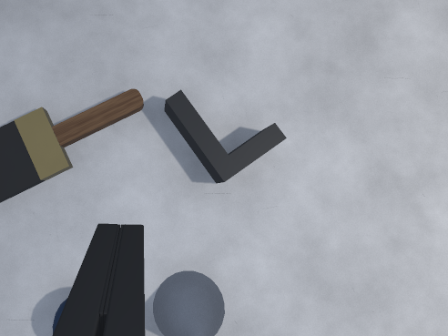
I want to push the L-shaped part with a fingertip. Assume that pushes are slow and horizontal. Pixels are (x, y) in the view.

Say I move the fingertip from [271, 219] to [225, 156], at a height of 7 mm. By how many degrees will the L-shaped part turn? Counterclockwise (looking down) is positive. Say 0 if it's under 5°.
0

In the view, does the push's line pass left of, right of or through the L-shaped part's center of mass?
Through it

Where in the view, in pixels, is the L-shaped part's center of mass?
[218, 142]
